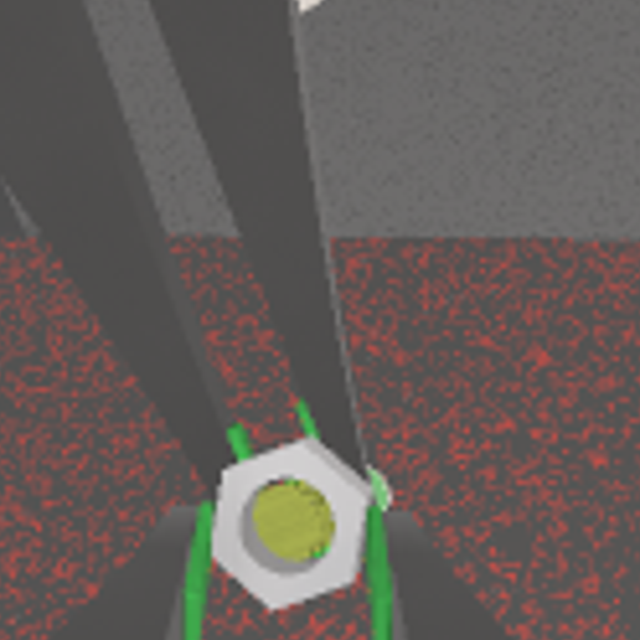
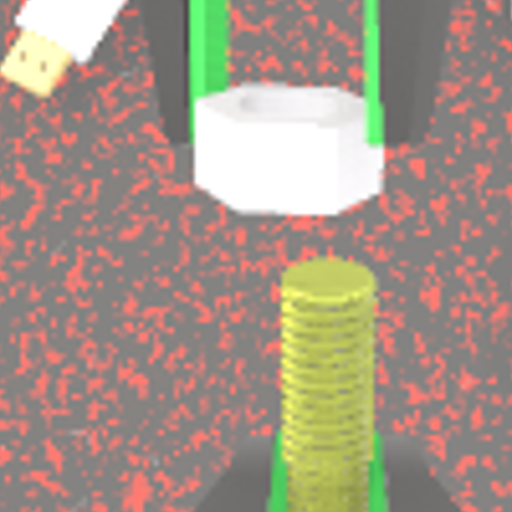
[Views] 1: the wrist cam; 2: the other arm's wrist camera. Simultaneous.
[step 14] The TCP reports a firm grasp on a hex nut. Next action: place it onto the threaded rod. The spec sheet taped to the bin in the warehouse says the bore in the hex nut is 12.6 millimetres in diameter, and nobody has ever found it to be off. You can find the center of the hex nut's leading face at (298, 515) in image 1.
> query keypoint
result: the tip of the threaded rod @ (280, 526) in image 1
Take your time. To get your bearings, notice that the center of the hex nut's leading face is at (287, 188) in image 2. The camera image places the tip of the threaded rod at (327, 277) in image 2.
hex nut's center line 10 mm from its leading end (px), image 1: (287, 526)
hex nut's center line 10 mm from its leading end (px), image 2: (290, 106)
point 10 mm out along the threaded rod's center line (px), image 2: (327, 201)
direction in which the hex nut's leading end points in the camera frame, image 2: [-0.05, 0.95, 0.31]
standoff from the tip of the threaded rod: 11.8 mm
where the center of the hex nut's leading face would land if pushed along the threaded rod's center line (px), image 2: (288, 279)
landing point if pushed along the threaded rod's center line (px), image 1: (309, 511)
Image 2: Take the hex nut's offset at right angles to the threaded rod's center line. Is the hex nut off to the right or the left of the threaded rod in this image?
The left
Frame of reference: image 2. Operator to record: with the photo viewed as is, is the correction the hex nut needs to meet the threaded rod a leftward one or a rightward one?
Rightward
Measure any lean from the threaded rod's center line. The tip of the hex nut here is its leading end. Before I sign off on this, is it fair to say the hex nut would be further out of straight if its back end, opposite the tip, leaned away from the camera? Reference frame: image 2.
Yes
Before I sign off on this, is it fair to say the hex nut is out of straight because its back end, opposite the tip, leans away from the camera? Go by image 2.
Yes
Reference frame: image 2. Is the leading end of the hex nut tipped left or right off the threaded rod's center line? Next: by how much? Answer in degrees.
left, 3°
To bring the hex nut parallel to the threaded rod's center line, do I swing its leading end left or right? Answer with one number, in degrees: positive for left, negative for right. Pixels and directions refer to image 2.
-3
